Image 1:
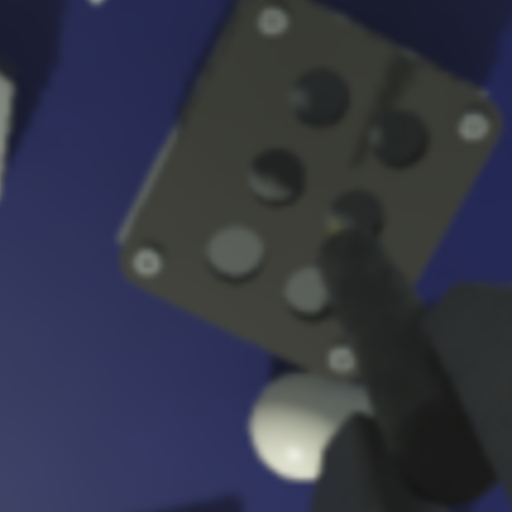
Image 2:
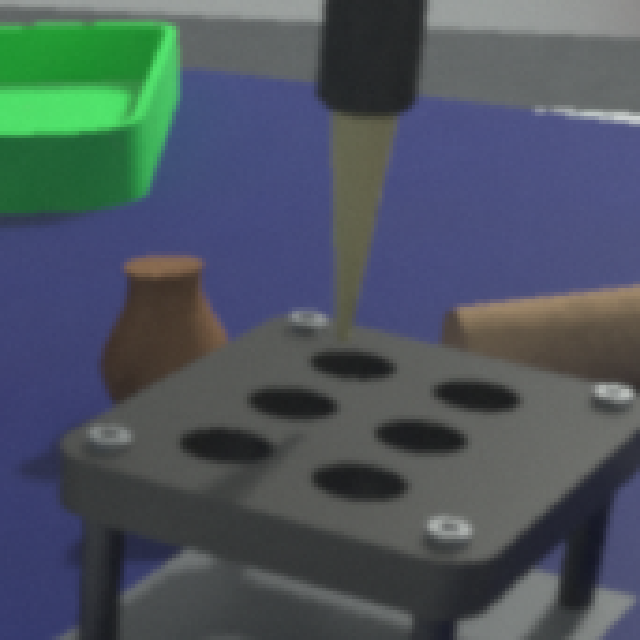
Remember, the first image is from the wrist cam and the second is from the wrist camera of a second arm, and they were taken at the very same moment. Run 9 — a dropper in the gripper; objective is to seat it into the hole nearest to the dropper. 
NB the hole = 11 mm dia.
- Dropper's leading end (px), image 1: x=333, y=226
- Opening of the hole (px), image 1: x=356, y=218
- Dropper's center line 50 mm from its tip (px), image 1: x=372, y=299
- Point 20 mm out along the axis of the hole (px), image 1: x=369, y=244
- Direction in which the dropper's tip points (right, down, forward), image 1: [-0.02, -0.19, 0.98]
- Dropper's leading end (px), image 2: x=342, y=340
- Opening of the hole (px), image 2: x=292, y=403
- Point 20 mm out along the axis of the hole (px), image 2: x=310, y=234
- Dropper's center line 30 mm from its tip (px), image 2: x=368, y=73
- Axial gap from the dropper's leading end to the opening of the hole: 8.2 mm
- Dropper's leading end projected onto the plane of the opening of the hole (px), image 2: x=335, y=407
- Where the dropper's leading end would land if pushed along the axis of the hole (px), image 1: x=329, y=216
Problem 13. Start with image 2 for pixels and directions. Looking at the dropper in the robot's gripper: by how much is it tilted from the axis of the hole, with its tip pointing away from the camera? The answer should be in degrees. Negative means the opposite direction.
1.5
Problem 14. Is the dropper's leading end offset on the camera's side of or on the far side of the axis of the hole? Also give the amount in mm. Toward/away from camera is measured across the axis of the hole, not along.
Camera's side, 0.1 mm
